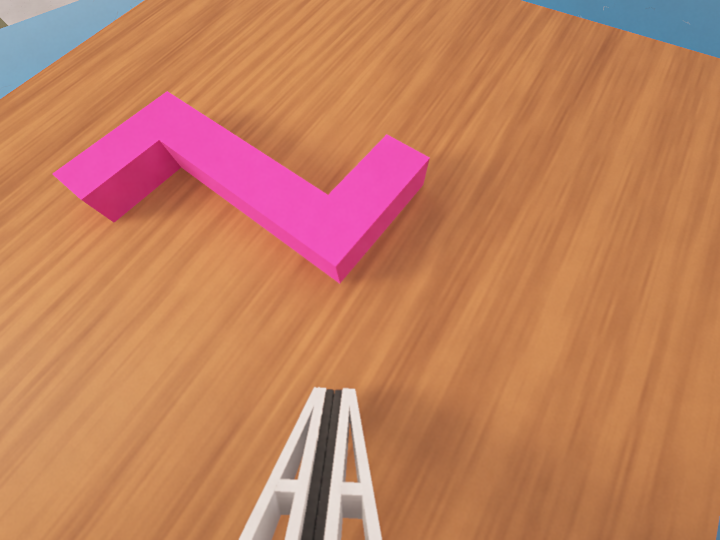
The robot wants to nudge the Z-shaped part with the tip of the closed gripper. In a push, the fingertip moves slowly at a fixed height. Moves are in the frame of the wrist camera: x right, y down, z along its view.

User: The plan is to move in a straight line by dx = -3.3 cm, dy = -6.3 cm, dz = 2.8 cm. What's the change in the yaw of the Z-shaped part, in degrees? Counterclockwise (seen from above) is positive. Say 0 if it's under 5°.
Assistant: 10

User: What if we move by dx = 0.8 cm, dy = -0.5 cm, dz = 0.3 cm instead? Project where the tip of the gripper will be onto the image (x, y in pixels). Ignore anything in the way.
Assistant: (362, 374)
